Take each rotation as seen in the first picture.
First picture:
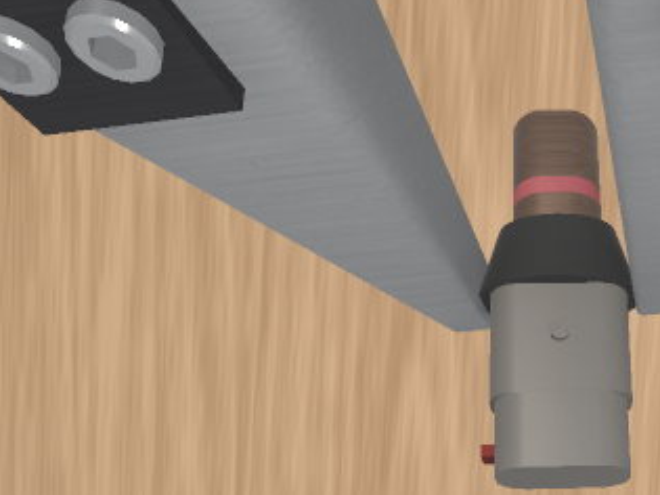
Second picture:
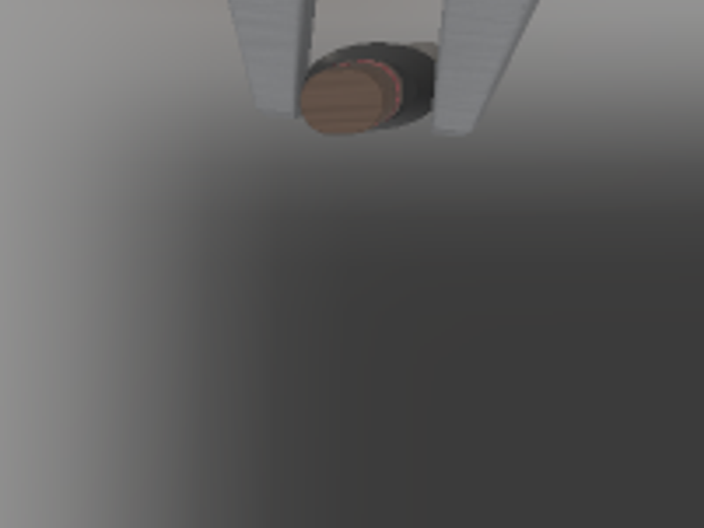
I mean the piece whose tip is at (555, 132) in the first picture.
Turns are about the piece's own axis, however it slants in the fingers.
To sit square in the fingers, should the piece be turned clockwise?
no
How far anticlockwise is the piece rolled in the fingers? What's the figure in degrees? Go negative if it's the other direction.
-9
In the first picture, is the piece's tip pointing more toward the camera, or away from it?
away
